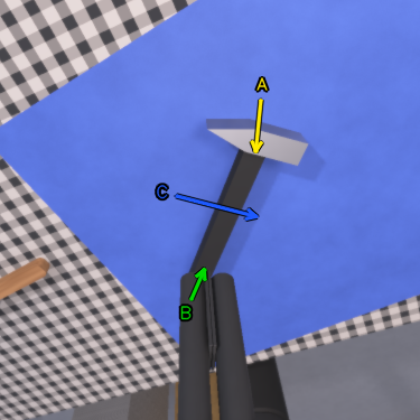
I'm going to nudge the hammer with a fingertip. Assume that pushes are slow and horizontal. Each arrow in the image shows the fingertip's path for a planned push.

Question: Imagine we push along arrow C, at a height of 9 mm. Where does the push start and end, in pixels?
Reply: From (176, 196) to (256, 216)

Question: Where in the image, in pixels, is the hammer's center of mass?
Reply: (256, 150)

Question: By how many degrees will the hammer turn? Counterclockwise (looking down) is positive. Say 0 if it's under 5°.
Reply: 33
